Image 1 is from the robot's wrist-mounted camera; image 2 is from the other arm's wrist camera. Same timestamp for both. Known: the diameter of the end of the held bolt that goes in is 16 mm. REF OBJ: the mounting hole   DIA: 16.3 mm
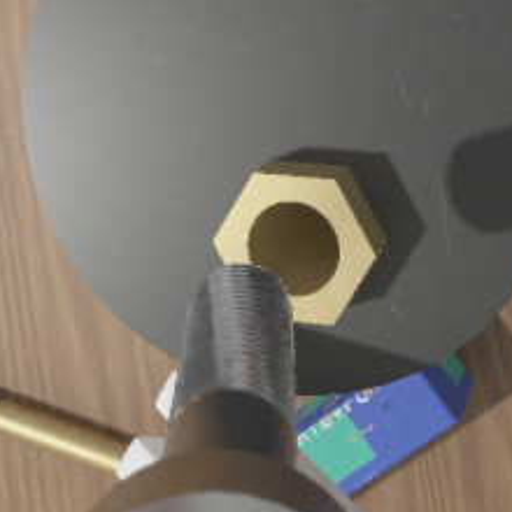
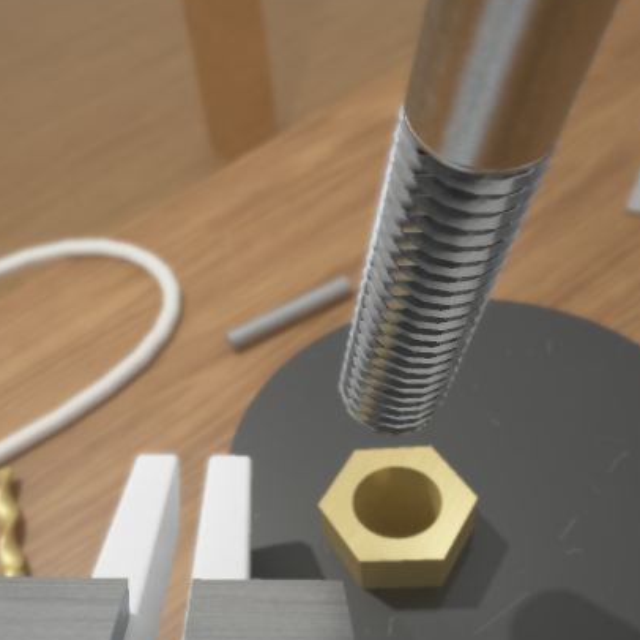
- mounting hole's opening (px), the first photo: (293, 248)
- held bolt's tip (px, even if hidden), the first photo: (241, 312)
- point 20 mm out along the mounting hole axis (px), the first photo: (259, 285)
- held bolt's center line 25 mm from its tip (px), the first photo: (236, 370)
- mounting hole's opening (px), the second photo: (396, 501)
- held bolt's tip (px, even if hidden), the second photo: (389, 392)
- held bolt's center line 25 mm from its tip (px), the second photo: (422, 292)
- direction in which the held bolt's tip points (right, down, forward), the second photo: [-0.03, 0.44, 0.90]
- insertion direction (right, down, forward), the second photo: [0.13, 0.62, 0.77]
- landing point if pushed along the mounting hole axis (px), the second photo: (392, 504)
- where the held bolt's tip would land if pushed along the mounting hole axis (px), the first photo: (293, 254)

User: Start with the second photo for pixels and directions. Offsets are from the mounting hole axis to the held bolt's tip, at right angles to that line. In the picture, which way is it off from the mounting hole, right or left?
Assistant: left

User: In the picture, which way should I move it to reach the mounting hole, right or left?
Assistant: right

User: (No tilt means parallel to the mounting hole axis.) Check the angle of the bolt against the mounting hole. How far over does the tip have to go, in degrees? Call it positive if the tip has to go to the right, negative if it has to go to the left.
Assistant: +10.2°

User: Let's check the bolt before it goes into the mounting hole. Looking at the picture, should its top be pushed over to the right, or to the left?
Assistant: Left

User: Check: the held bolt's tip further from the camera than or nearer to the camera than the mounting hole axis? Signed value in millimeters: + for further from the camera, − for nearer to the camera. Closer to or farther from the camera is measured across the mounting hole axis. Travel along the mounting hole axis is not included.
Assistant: -0.6

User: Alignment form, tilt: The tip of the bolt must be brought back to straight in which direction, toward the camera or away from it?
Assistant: The tip must be brought back 12.2° toward the camera.

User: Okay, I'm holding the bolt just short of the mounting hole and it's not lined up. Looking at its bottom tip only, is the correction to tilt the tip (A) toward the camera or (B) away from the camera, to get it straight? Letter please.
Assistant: A
